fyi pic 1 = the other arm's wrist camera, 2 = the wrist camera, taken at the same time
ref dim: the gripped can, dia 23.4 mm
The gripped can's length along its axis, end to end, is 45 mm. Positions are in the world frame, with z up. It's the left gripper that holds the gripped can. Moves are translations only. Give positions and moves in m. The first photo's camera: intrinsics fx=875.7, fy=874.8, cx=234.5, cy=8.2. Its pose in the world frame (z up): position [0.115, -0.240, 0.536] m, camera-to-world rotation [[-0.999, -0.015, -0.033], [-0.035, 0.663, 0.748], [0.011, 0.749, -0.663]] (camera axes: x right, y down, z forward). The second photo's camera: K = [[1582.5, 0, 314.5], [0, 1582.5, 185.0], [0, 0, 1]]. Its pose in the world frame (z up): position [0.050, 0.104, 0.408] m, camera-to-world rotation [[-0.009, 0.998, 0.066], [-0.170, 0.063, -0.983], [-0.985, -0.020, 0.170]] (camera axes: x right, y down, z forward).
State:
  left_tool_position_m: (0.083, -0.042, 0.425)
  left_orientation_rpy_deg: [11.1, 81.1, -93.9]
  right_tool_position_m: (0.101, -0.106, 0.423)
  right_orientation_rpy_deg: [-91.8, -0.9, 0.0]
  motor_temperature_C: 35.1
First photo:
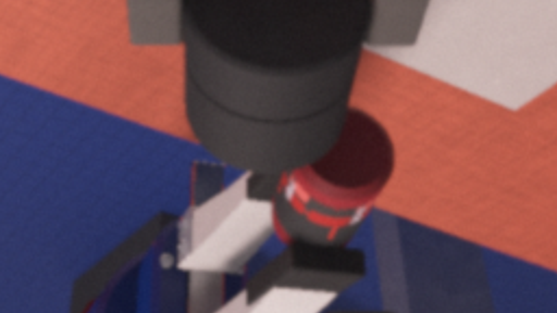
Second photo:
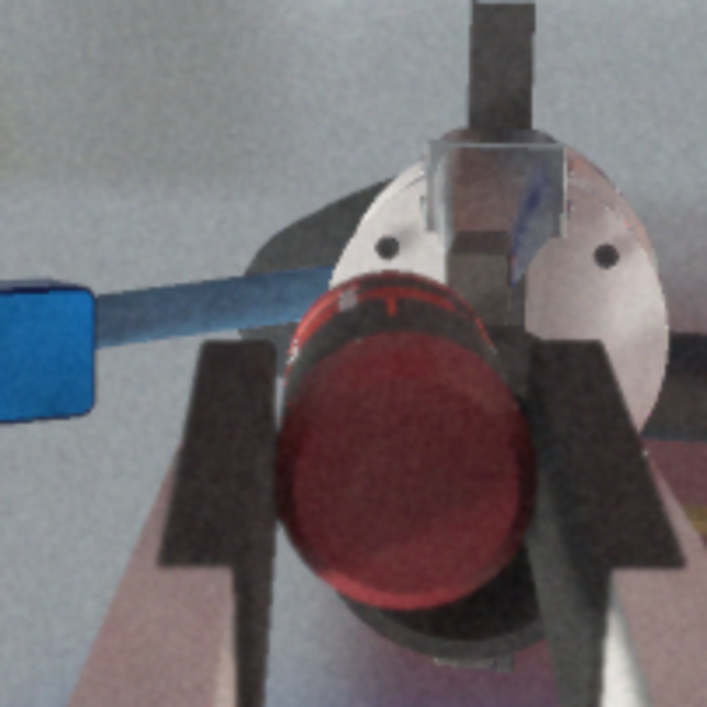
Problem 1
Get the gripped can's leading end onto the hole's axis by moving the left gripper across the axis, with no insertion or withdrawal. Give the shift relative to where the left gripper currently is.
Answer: (0.018, 0.000, -0.008)
